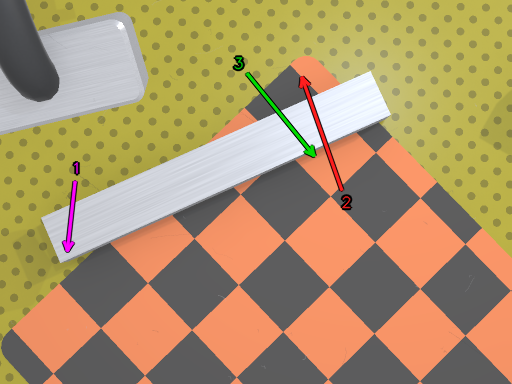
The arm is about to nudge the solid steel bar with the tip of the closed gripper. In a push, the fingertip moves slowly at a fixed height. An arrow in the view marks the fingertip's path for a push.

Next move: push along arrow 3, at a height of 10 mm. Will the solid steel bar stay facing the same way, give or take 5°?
No
